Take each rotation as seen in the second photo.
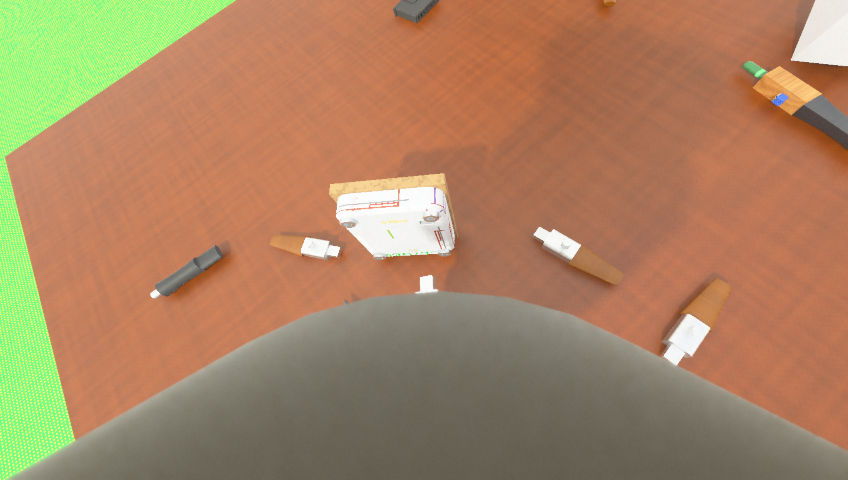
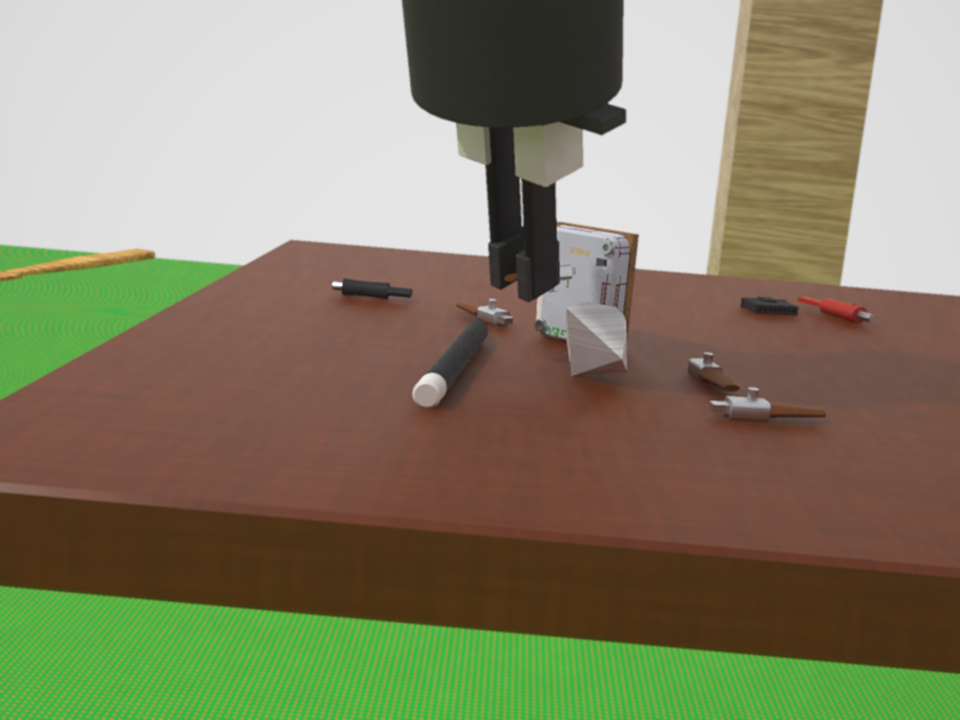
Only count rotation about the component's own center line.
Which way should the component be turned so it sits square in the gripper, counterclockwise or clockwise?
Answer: Clockwise

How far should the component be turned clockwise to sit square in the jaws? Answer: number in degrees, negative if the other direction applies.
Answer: 27
